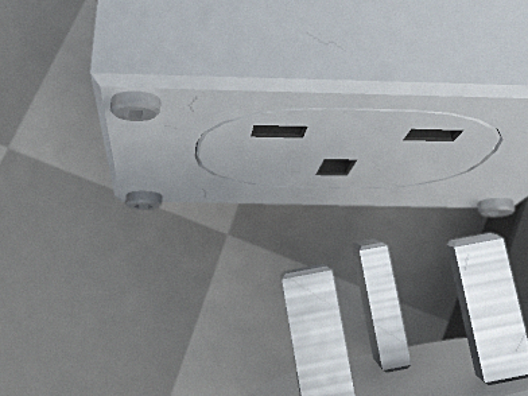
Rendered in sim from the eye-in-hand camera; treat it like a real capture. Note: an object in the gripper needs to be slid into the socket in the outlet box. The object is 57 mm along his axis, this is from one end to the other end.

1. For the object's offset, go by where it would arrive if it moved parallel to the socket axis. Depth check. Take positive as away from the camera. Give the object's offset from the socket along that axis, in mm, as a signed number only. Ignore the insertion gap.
-3.5
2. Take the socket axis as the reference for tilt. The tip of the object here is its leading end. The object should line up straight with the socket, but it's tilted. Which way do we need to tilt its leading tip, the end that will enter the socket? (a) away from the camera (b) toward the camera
a
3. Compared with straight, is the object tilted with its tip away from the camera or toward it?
It's tilted with its tip toward the camera.
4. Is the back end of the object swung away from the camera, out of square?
Yes
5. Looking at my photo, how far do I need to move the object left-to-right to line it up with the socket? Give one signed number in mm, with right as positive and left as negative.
-3.7 mm
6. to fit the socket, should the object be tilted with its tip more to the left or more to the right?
right
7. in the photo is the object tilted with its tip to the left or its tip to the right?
left
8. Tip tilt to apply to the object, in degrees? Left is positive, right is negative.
-7.4°
